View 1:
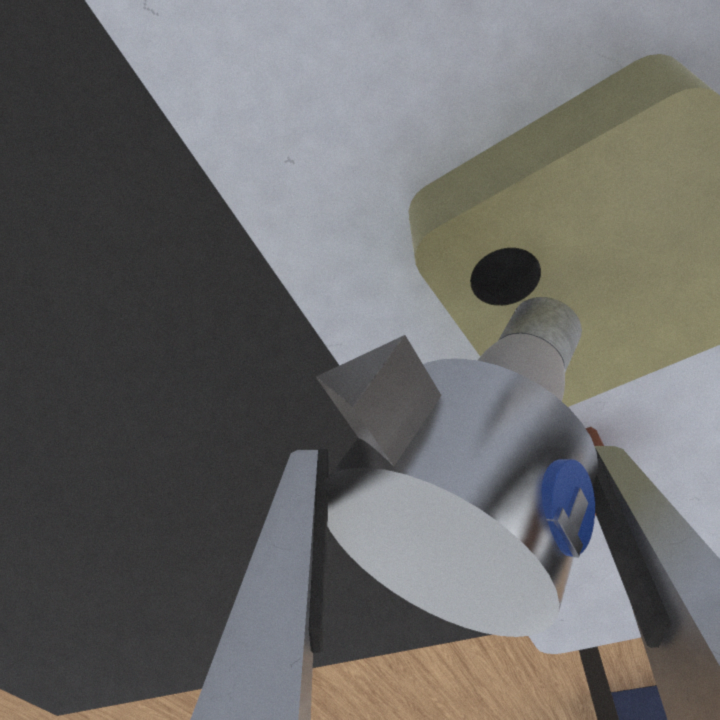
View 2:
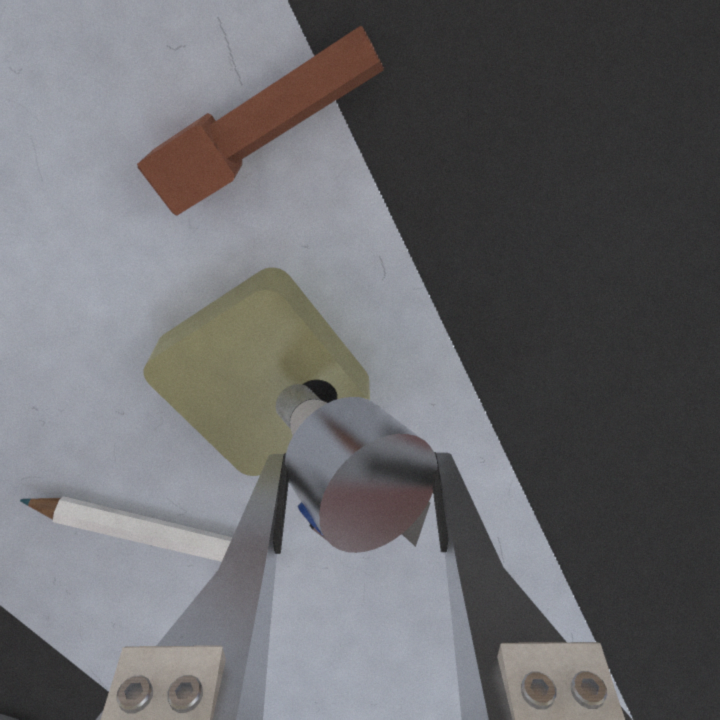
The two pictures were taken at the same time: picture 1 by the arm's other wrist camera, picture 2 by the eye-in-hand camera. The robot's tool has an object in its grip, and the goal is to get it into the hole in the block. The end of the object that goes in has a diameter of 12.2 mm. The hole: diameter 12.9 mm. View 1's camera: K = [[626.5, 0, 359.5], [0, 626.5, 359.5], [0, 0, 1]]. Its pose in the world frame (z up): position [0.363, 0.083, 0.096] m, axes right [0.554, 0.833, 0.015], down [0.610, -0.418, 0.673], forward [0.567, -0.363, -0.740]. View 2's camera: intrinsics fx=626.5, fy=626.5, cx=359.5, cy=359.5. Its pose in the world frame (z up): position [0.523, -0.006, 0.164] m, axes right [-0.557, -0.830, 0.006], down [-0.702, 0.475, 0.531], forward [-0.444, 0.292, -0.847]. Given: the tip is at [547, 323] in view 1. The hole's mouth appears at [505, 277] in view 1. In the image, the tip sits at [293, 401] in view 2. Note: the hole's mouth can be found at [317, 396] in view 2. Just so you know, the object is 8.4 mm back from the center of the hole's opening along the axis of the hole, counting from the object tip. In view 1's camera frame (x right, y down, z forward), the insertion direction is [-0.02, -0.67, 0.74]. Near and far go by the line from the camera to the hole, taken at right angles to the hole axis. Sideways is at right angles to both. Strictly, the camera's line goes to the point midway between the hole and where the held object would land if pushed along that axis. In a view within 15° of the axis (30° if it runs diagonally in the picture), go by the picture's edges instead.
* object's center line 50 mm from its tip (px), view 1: [430, 554]
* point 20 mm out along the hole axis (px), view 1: [528, 349]
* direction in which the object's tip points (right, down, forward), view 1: [0.48, -0.64, 0.60]
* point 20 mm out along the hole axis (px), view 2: [313, 436]
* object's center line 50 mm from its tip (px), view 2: [380, 493]
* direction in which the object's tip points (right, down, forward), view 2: [-0.50, -0.40, 0.77]
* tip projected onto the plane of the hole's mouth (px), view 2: [295, 385]
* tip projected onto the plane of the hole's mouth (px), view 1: [537, 295]
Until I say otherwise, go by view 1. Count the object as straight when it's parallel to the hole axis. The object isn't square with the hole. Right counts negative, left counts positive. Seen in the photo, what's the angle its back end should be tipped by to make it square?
-28.8°
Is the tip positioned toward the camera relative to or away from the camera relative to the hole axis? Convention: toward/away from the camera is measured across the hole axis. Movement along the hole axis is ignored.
away
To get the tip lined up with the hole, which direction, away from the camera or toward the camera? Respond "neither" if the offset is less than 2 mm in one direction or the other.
toward
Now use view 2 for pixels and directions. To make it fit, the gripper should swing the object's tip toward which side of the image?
Right
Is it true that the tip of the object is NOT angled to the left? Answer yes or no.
no
